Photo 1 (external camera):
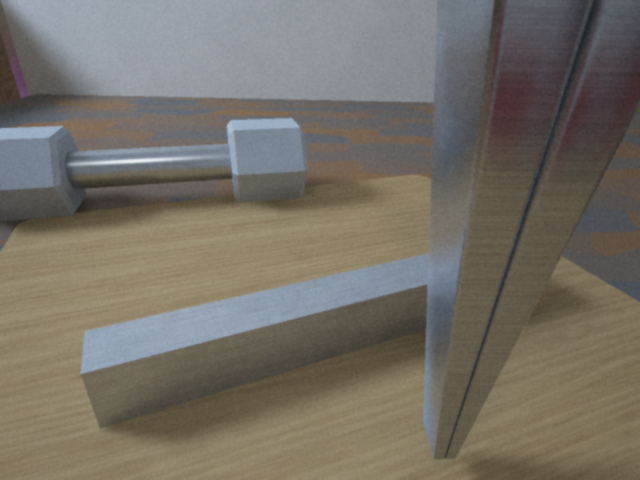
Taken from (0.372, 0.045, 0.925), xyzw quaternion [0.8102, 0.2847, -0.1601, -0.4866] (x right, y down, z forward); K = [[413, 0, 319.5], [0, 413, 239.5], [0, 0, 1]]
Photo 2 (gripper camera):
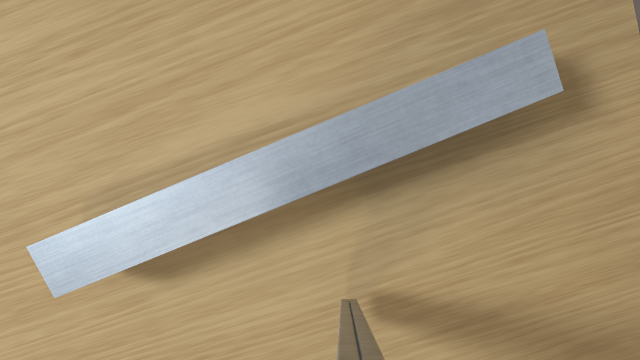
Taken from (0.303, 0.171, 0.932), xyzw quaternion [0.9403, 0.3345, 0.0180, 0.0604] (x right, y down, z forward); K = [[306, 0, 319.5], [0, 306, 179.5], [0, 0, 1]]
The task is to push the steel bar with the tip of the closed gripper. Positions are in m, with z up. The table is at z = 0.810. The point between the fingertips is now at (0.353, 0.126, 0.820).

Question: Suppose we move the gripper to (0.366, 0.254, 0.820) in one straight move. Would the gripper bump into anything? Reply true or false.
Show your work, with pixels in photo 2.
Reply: Path of the gripper's tip: (348, 311) to (612, 69)
Height above the table: 0.010 m to 0.010 m
Nothing is in the way.
Answer: false
